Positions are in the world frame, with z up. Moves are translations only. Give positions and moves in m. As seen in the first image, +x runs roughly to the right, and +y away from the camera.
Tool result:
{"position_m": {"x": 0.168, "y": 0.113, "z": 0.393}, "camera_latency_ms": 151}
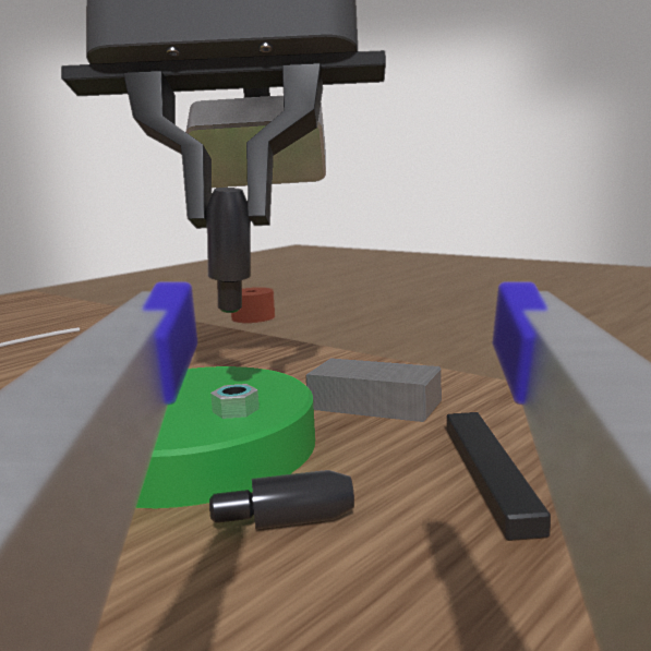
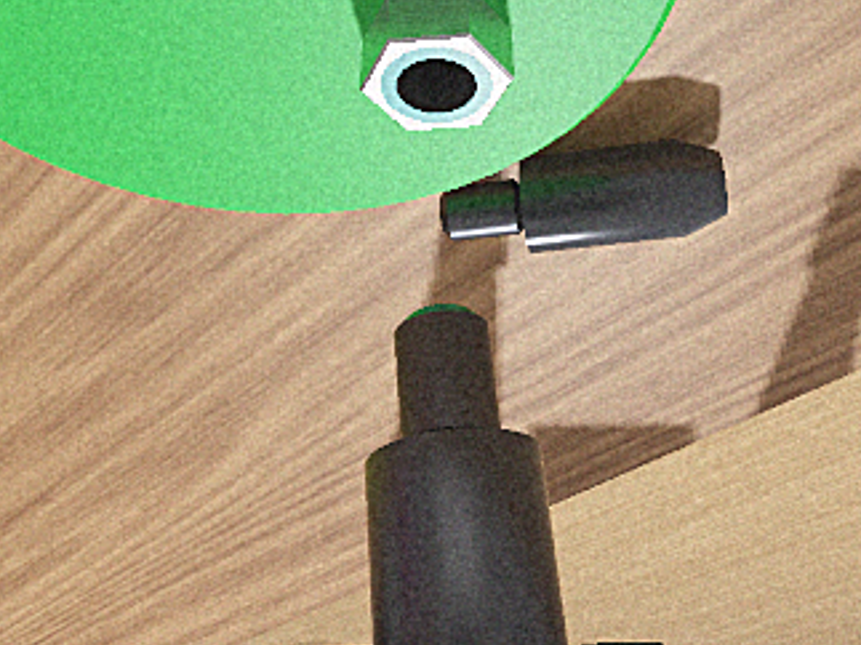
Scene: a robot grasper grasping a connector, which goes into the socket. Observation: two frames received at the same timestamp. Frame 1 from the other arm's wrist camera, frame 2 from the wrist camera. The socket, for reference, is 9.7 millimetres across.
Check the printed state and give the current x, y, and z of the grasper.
{"x": 0.168, "y": 0.113, "z": 0.393}
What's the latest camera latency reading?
151 ms
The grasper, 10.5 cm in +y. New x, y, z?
{"x": 0.168, "y": 0.218, "z": 0.393}
